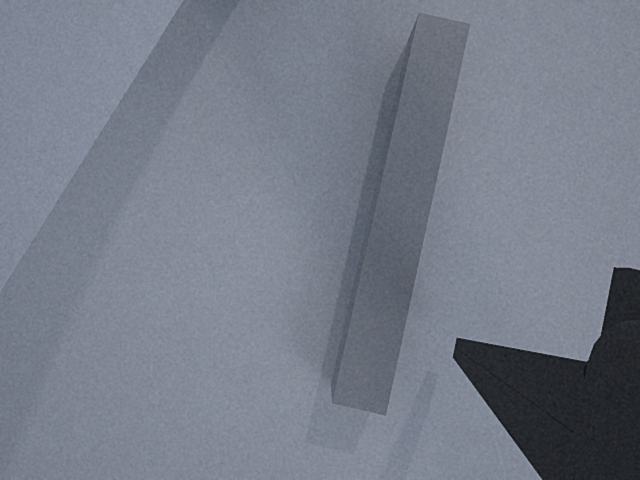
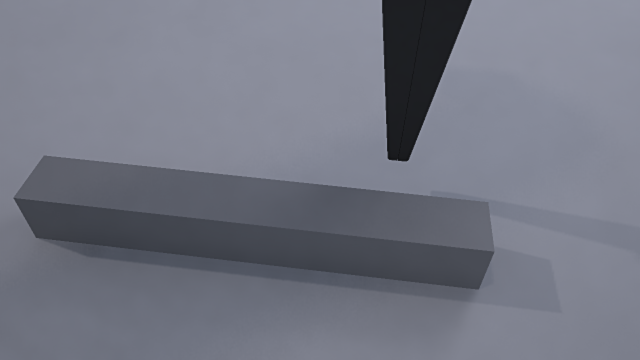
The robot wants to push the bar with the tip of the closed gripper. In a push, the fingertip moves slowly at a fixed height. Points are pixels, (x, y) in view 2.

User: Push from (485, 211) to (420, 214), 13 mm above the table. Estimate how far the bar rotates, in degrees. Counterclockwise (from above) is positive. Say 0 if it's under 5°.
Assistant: 0
